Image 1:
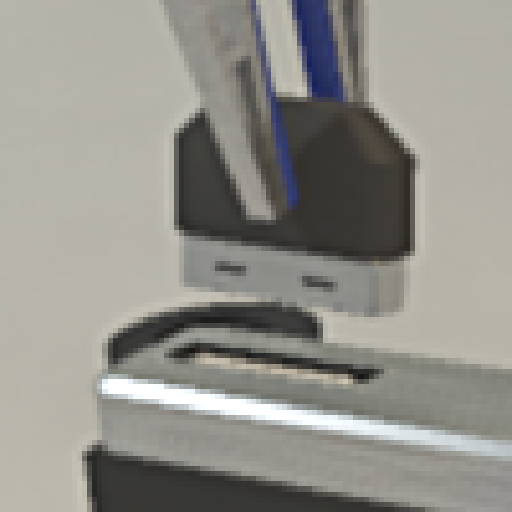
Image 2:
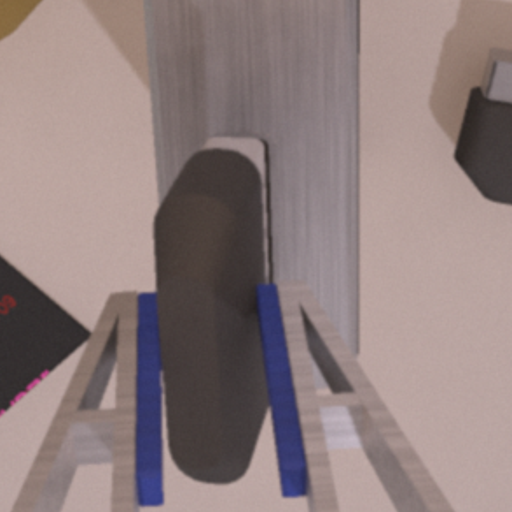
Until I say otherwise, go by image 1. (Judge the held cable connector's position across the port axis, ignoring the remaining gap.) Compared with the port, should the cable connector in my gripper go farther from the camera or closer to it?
It should go farther from the camera.

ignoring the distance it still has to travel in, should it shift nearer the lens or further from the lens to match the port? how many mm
further from the lens, 3.0 mm

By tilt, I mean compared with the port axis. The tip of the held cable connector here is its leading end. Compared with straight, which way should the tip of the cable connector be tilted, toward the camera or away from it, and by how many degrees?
Away from the camera, 5°

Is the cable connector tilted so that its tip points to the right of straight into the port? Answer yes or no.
no

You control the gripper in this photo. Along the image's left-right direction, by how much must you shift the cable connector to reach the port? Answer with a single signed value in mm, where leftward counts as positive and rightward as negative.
+3.4 mm

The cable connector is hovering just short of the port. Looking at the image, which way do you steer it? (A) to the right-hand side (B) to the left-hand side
B
